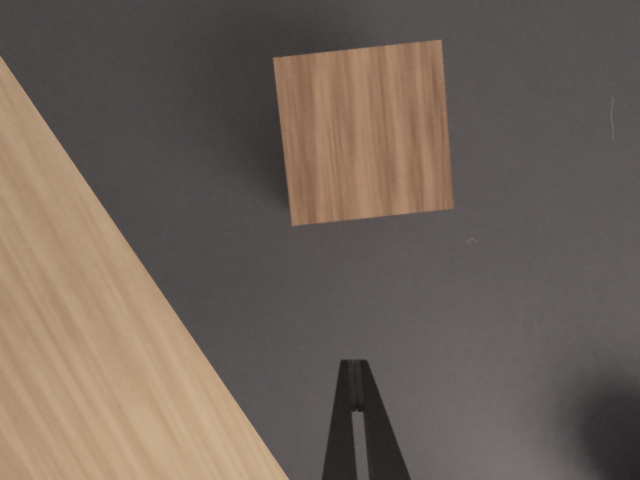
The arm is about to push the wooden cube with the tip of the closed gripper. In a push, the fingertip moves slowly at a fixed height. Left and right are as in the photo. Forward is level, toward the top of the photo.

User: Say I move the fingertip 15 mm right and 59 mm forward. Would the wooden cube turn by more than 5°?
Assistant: Yes

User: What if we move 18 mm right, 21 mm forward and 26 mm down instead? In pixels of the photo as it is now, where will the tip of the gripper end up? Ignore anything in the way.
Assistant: (394, 283)

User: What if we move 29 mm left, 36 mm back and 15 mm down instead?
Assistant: (270, 441)

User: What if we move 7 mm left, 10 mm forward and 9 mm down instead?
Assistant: (329, 325)

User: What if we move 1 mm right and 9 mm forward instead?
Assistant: (356, 334)
